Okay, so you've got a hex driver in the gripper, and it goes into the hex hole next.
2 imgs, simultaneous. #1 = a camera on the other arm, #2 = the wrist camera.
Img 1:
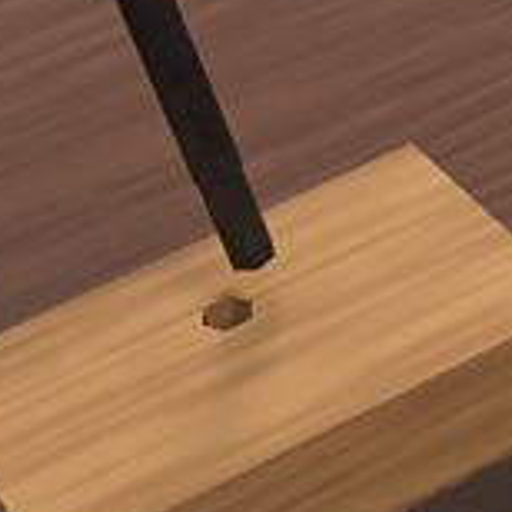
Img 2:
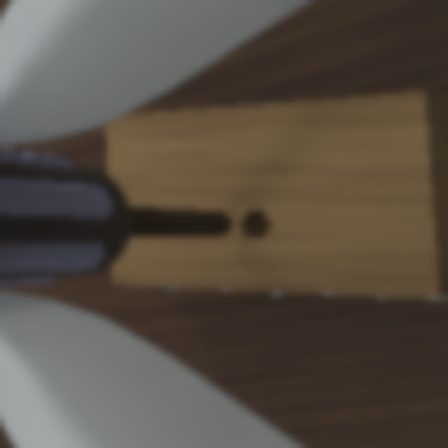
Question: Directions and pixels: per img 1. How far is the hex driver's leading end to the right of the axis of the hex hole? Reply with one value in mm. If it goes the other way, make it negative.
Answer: 3.3
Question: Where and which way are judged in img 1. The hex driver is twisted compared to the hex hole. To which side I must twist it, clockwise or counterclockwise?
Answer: Clockwise
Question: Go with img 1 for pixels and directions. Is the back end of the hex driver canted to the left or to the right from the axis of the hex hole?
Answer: Left
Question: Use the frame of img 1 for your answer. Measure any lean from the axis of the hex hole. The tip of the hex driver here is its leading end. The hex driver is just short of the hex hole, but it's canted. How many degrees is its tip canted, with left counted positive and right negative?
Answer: -8°
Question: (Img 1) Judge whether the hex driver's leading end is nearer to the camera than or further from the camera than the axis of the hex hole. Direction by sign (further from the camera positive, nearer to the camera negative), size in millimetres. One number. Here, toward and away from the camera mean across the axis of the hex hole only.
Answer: 1.2
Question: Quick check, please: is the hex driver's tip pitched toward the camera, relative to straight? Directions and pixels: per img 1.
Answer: No
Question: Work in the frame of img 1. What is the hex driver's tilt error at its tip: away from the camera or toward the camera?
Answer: The tip is off by 2° away from the camera.
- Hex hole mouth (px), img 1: [226, 310]
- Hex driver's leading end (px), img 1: [253, 257]
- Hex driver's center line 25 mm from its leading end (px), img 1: [158, 29]
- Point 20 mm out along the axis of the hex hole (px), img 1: [180, 120]
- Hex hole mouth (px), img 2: [254, 224]
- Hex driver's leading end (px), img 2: [219, 224]
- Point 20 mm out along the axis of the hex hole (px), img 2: [186, 221]
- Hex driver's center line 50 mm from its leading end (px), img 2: [73, 220]
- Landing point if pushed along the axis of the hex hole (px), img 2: [231, 224]
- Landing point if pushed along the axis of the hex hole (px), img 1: [262, 292]
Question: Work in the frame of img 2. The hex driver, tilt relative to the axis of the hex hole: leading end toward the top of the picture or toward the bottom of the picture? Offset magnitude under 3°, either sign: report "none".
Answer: none
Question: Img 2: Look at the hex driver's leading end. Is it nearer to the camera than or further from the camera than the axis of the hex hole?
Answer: Further
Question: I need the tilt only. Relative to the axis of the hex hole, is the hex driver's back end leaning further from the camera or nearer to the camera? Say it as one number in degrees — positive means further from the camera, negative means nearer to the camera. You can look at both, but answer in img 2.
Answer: -8
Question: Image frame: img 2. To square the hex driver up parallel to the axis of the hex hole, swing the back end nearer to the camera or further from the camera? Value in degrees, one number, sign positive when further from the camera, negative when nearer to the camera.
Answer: 8
